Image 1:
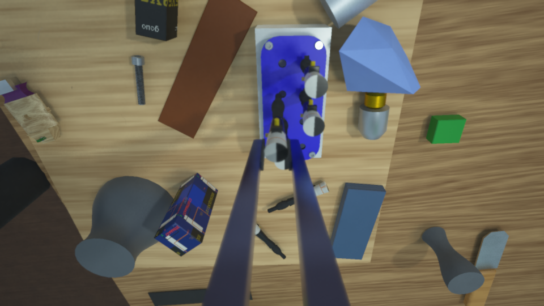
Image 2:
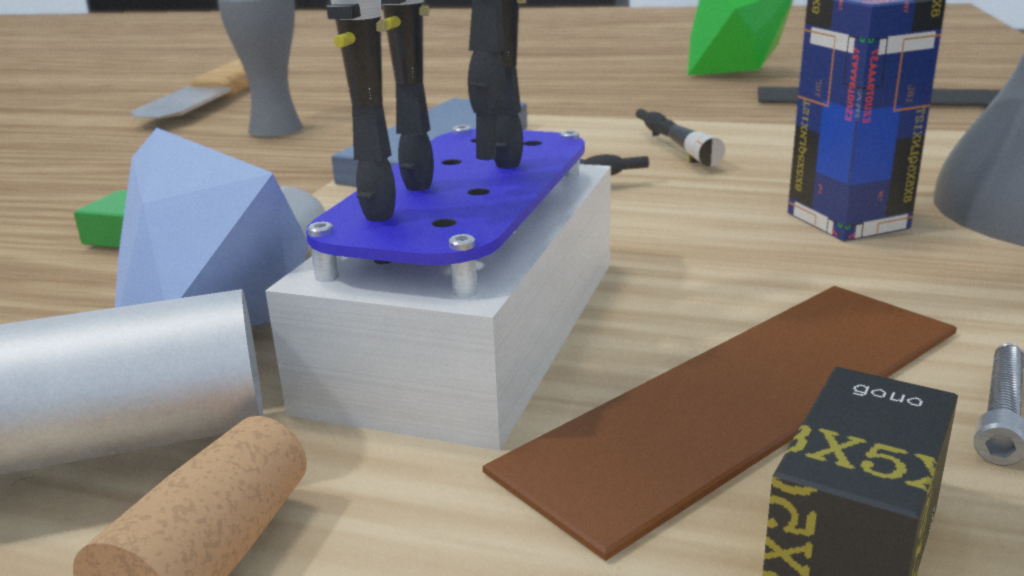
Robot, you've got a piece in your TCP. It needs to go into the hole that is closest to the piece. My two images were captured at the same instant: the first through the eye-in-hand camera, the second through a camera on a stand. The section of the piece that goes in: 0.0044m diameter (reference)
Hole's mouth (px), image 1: [282, 94]
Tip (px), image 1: [278, 96]
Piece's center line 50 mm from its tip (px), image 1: [276, 135]
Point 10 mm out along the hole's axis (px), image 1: [282, 98]
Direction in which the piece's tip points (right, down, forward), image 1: [0.02, -0.57, 0.82]
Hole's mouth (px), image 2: [478, 191]
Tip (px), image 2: [485, 158]
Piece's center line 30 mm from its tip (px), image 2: [486, 18]
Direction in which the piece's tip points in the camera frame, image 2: [-0.02, 0.94, 0.34]
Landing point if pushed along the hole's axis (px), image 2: [487, 194]
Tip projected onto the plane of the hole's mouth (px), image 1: [278, 92]
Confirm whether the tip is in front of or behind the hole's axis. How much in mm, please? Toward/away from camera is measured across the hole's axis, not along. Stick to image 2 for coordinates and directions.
In front, 2 mm
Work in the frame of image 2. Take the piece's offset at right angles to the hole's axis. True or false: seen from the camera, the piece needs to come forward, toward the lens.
False
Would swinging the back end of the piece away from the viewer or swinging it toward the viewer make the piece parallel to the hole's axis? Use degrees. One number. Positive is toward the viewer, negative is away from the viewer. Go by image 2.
5
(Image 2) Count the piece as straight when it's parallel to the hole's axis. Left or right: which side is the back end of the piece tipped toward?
Right
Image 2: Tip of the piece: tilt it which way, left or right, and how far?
3° to the right
